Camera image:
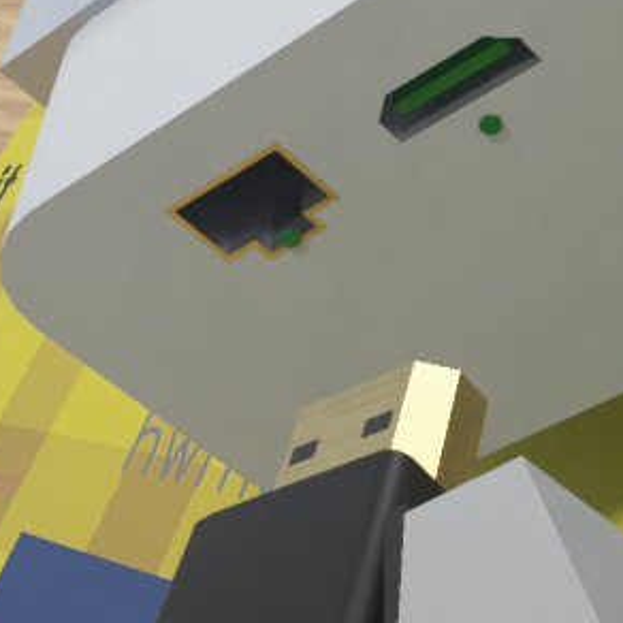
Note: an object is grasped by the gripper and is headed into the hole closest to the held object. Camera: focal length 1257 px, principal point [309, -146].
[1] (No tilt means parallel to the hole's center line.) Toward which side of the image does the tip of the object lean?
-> Right

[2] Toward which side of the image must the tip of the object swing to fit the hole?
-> Left

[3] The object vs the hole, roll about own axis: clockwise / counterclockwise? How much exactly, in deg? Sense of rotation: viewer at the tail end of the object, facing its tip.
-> Counterclockwise, 3 degrees

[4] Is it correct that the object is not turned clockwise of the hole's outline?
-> Yes

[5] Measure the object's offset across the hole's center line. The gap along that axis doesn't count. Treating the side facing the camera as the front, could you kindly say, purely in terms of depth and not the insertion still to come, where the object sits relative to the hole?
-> Behind it

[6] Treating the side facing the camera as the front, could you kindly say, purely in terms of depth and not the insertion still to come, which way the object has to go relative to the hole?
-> Toward the front

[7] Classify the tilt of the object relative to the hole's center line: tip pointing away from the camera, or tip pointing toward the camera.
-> Away

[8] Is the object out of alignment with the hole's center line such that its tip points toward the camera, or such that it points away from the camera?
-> Away

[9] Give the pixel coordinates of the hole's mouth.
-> [451, 84]

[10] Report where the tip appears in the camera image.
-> [380, 406]

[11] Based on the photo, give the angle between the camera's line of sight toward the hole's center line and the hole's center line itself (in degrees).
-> 41 degrees

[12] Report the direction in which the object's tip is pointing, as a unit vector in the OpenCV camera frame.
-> [0.29, -0.44, 0.85]

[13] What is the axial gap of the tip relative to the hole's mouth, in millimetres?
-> 29.0 mm

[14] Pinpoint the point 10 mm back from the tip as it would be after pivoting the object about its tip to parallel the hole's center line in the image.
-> [381, 563]

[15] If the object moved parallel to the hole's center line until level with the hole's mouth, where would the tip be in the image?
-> [379, 94]

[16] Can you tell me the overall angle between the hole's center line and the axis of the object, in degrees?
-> 15 degrees
